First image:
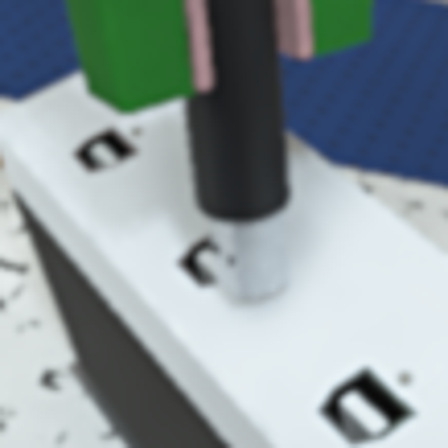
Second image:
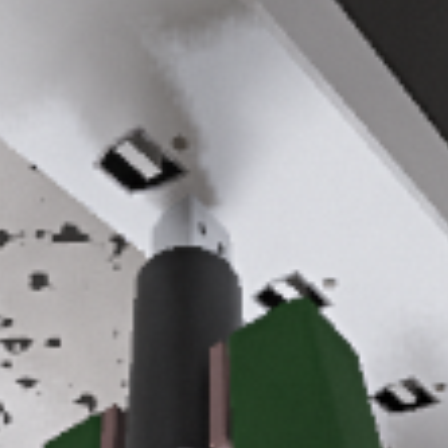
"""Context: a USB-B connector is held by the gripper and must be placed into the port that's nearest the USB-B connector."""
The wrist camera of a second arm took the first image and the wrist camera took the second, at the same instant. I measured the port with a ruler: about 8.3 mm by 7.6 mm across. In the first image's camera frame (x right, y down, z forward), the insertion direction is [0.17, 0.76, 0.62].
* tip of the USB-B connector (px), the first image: [251, 282]
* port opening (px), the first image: [213, 260]
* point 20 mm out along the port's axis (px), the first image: [187, 153]
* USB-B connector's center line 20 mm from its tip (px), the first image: [237, 146]
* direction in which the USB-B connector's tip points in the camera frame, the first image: [0.10, 0.91, 0.40]
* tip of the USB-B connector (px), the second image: [188, 227]
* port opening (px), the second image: [137, 165]
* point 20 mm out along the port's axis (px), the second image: [125, 299]
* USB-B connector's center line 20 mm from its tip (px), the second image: [187, 330]
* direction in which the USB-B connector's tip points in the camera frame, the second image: [0.00, -0.72, 0.70]
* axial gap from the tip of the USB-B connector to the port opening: 3 mm
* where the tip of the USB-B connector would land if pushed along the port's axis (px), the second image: [189, 208]
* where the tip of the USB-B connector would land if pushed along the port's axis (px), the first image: [254, 298]
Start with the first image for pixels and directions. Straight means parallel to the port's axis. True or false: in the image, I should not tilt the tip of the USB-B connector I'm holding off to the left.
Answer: True
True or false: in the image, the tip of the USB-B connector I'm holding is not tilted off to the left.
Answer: False
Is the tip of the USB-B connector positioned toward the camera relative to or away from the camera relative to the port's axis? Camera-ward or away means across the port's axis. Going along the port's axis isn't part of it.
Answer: toward
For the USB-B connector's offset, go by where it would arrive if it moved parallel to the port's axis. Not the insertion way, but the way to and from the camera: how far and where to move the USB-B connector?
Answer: 9 mm farther from the camera
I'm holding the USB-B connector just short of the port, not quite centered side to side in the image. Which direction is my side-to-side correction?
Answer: Leftward.
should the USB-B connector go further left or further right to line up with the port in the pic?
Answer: further left
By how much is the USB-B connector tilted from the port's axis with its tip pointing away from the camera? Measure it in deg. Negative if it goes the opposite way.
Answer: -15
